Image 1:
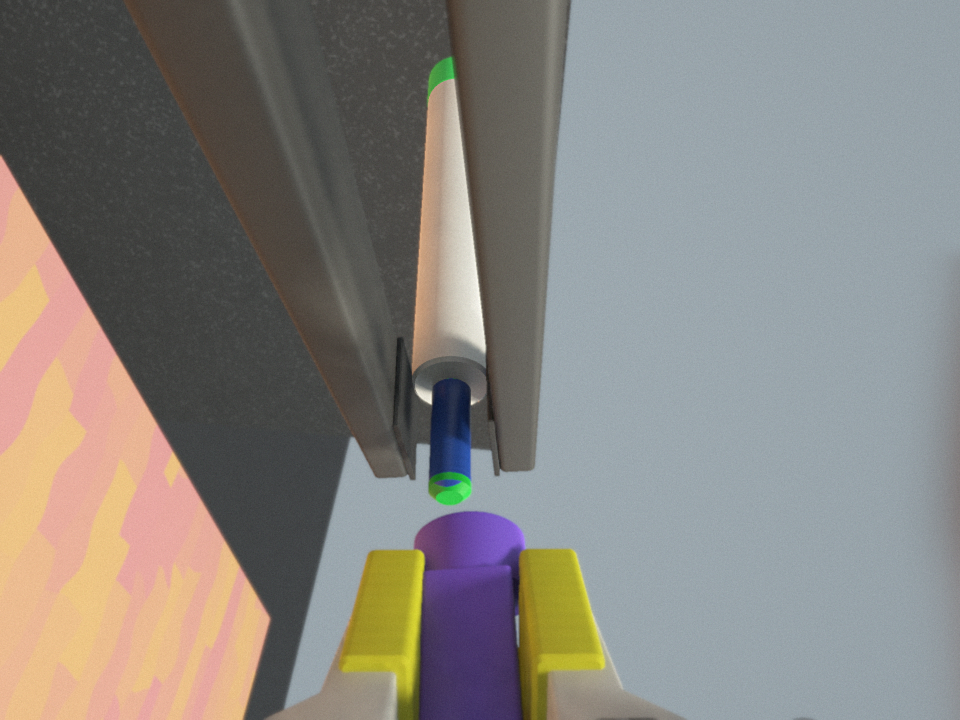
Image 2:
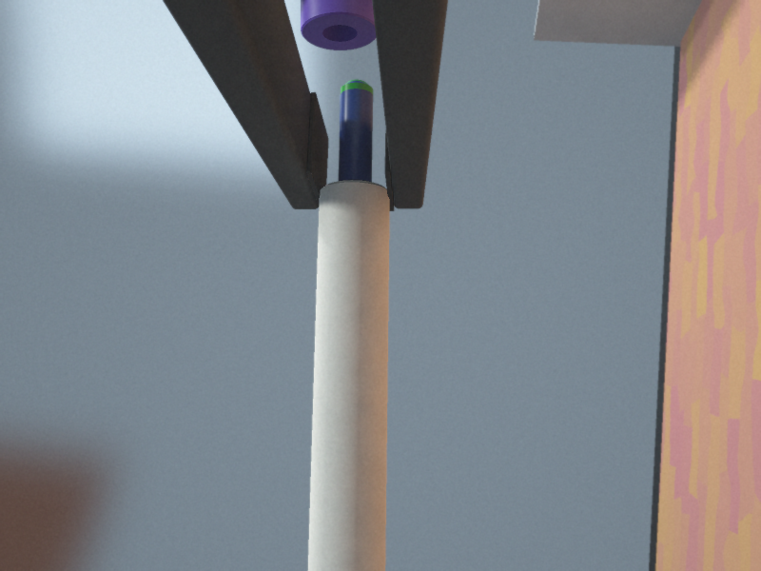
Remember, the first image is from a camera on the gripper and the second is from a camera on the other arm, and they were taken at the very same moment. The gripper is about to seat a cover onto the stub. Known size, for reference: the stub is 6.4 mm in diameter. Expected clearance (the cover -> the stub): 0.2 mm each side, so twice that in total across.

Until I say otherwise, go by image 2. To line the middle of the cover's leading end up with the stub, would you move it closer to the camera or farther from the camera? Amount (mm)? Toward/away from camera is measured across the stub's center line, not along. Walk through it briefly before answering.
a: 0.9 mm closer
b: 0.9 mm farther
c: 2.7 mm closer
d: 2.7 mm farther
Image 2: leading end at x=339, y=33, stub at x=357, y=84
Image 1: leading end at x=469, y=541, stub at x=449, y=498
Let g be the gap along the axis, d the offset away from image 2's camera, and s the offset to the right in image 2
s ≈ -3.5 mm
In image 2 it looks 9.2 mm out along the axis: 0.9 g - 0.44 d - 0.01 s = 9.2
In image 1 it looks 5.7 mm out along the axis: 0.85 g + 0.51 d + 0.12 s = 5.7
Solving: g = 8.8 mm, d = -2.7 mm
=> d
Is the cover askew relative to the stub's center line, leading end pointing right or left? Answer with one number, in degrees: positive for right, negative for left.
2
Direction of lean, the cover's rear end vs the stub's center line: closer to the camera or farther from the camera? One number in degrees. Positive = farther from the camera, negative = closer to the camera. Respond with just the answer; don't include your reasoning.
-4
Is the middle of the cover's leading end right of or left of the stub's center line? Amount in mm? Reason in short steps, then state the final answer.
Leading end at x=339, y=33, stub at x=357, y=84
Gap along the axis ≈ 8.9 mm
Pushed straight on, it lands at x=338, y=76
Its miss has a component of 18.3 px left
Scale that way ≈ 5.24 px/mm
Offset = 18.3 / 5.24 = 3.5 mm
=> 3.5 mm left
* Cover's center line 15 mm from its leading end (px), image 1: x=472, y=648
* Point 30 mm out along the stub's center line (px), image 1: x=445, y=713
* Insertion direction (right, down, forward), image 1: [-0.01, -0.75, 0.66]
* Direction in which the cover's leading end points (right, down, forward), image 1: [-0.04, -0.70, 0.71]
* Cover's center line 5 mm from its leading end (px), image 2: x=339, y=8
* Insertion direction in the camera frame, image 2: [-0.01, 0.99, -0.17]
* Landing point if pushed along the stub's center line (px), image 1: x=469, y=485
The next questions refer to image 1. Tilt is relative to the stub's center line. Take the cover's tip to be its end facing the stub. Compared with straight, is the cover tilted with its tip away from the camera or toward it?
It's tilted with its tip away from the camera.
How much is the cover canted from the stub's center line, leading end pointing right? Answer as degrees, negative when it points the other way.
-1
